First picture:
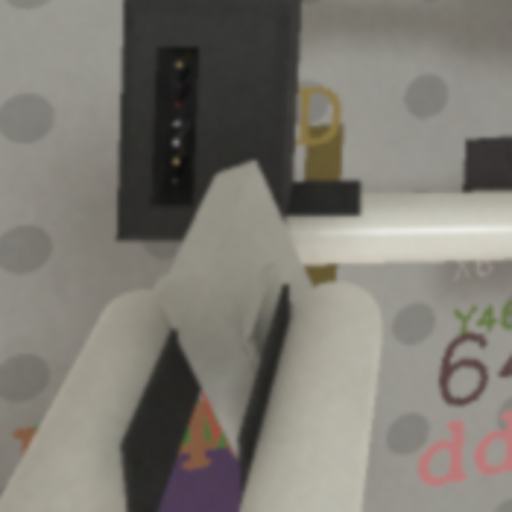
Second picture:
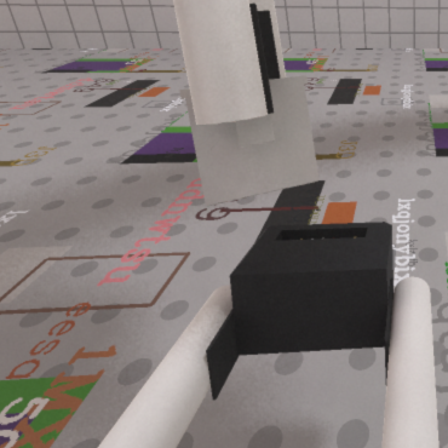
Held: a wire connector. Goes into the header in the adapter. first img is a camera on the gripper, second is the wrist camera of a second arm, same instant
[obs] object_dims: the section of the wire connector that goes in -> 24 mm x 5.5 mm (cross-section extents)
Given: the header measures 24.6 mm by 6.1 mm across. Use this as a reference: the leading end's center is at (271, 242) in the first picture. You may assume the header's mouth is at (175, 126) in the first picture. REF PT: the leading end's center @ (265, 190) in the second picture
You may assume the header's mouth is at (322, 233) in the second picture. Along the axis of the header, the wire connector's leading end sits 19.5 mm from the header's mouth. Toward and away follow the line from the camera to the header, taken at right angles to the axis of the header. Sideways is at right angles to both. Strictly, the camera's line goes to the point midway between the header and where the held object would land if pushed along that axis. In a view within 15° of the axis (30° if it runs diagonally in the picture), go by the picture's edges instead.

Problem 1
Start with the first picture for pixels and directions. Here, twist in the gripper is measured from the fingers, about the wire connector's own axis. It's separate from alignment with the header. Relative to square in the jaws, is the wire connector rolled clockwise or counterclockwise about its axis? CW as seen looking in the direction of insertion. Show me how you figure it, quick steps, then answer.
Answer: Across its leading end, its midline runs from (251, 249) to (290, 235)
Square in the fingers, that would run from (250, 243) to (292, 241)
So it's rolled about 19° counterclockwise
Final answer: Counterclockwise

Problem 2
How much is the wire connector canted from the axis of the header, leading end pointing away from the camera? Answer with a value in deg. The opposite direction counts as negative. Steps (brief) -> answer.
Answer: If it were straight, the wire connector would be seen about 26° from end-on
It's seen about 33° from end-on
Its tail end leans 33 - 26 = 7° farther from the camera, so its leading end points closer to the camera
Final answer: -7

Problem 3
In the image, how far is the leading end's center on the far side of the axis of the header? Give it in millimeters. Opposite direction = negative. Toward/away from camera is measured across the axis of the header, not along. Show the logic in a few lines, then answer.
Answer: The first picture: leading end at (271, 242), header at (175, 126)
The second picture: leading end at (265, 190), header at (322, 233)
Let g be the gap along the axis, d the offset away from the first picture's camera, and s the offset to the right in the first picture
s ≈ 18.4 mm
In the first picture it looks 7.7 mm out along the axis: 0.38 g + 0.91 d - 0.14 s = 7.7
In the second picture it looks 11.5 mm out along the axis: 0.9 g + 0.23 d - 0.37 s = 11.5
Solving: g = 19.5 mm, d = 3.1 mm
Final answer: 3.1

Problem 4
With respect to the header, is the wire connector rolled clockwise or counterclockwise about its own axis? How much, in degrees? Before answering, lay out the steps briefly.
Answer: Across its leading end, its midline runs from (251, 249) to (290, 235)
Matched to the header, that would run from (250, 241) to (292, 243)
So it's rolled about 24° counterclockwise
Final answer: 24° counterclockwise
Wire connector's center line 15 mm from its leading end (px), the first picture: (247, 314)
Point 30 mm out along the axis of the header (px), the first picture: (123, 215)
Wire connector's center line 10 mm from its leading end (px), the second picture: (257, 149)
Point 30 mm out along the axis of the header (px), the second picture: (316, 130)
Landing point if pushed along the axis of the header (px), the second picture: (271, 267)
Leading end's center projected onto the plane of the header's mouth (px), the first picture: (285, 183)
